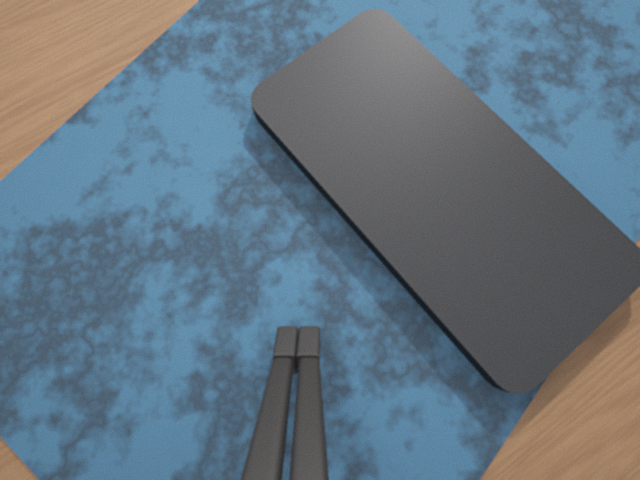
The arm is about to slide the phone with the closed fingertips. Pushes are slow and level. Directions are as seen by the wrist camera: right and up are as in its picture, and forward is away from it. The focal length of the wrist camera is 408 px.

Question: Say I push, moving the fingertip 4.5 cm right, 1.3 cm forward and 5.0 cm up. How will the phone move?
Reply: It slides along with almost no turn.

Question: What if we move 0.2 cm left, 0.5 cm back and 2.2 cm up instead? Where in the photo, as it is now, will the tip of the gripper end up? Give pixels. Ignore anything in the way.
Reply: (292, 277)

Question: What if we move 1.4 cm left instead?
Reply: (259, 335)

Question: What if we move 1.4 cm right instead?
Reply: (337, 335)
